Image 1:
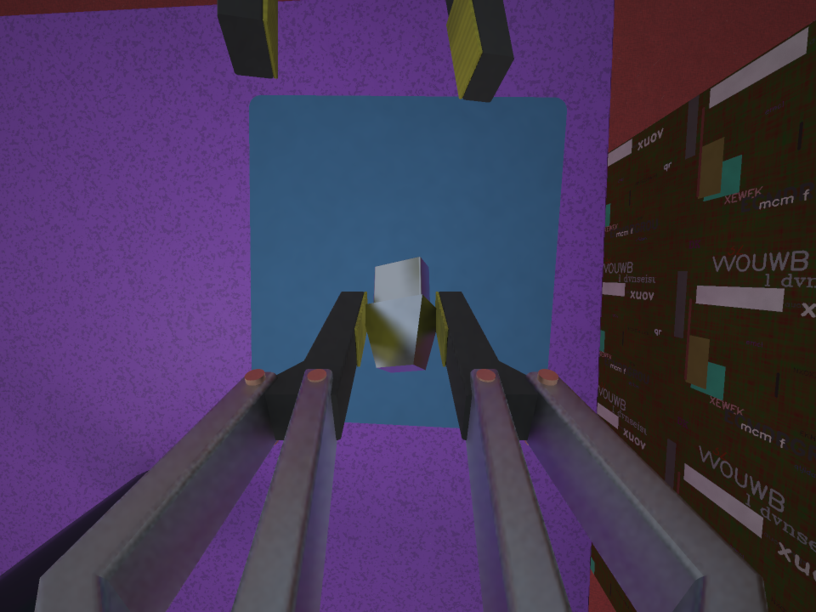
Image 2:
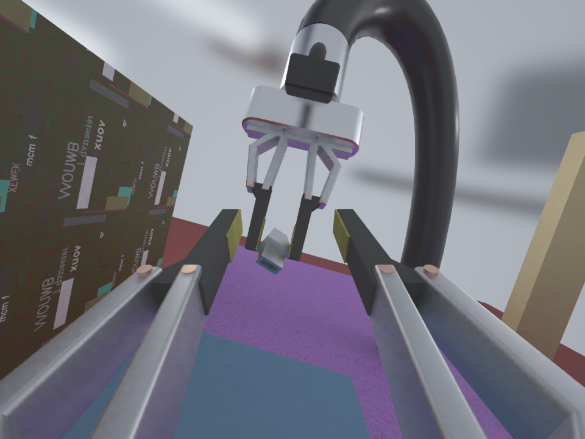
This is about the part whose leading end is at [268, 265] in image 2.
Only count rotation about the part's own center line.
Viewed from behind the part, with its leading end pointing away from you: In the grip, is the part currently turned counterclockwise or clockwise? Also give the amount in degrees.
counterclockwise, 25 degrees

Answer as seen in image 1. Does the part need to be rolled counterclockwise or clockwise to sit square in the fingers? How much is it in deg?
clockwise, 25 degrees

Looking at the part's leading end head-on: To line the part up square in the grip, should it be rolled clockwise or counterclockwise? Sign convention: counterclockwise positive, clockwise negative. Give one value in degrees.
25

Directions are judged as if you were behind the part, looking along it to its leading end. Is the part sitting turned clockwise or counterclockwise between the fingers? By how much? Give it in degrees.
counterclockwise, 25 degrees

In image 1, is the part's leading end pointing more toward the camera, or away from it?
away
